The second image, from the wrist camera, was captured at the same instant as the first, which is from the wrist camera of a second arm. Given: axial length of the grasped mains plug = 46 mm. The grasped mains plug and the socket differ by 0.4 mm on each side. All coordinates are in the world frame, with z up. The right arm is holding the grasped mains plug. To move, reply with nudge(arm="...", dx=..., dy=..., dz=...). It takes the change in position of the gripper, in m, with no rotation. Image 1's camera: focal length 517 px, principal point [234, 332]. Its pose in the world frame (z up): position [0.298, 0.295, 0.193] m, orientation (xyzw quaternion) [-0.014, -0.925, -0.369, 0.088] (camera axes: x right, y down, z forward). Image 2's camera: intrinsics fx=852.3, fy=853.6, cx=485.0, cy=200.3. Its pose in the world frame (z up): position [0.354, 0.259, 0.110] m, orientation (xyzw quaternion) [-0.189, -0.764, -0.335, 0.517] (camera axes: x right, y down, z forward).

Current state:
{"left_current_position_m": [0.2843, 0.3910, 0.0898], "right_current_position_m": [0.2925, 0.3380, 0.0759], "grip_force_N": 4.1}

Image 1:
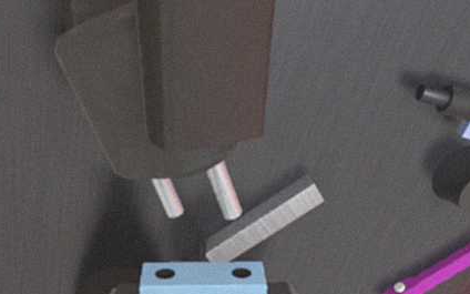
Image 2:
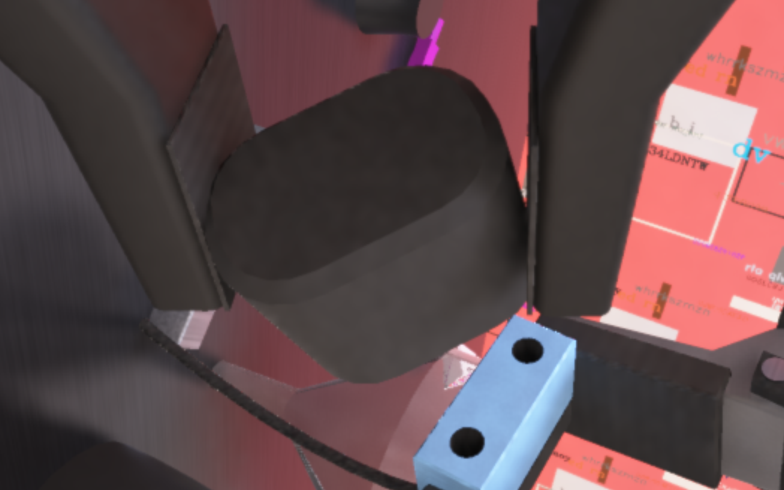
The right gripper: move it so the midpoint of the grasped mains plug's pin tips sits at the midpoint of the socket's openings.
nudge(arm="right", dx=0.0014, dy=0.0105, dz=0.0100)
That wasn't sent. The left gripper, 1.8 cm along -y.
nudge(arm="left", dx=0.0000, dy=-0.0180, dz=0.0000)
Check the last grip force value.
4.1 N
